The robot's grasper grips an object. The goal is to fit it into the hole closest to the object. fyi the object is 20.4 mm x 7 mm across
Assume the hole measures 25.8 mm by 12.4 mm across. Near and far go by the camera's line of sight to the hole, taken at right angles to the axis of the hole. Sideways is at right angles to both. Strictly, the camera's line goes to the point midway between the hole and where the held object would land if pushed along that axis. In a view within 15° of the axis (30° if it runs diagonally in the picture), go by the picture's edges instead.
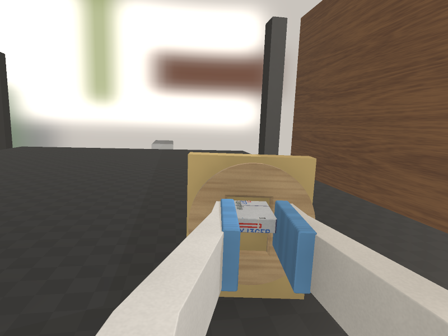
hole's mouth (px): [248, 208]
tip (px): [248, 206]
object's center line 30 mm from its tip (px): [254, 224]
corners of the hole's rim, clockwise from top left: [227, 197], [270, 198], [269, 218], [226, 217]
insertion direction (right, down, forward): [0.00, -0.16, 0.99]
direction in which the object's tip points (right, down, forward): [0.00, -0.16, 0.99]
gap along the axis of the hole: 1.6 mm
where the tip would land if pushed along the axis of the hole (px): [248, 205]

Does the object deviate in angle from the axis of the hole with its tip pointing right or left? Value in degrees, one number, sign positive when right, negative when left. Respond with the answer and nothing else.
0

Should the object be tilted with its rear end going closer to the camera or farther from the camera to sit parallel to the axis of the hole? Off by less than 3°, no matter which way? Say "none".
none

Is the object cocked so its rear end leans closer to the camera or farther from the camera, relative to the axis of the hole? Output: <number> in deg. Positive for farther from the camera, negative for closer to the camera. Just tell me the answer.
0

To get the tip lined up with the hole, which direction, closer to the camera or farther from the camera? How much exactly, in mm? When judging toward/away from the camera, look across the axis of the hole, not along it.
farther, 1.6 mm

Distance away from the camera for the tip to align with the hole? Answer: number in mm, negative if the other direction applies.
1.6
